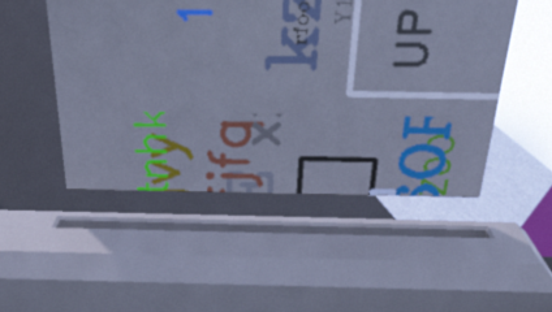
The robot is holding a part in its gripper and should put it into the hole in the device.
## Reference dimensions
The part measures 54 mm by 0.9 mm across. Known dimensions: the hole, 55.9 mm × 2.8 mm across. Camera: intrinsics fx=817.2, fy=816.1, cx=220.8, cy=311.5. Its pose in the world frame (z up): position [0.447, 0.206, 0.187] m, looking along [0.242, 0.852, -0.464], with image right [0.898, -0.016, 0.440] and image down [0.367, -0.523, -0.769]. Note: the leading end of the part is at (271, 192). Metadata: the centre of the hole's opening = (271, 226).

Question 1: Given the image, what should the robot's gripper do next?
Tilt the part's back end 2° farther from the camera, pivoting on its leading end. Shift the part 0.37 cm closer to the camera. Then push it straight in.

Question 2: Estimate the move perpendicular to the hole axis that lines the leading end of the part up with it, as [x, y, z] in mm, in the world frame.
[-0.1, -3.7, -0.1]

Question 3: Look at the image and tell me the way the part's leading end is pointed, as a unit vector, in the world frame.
[0.43, 0.04, -0.90]
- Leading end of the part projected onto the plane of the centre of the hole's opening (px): (270, 214)
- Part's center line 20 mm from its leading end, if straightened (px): (278, 36)
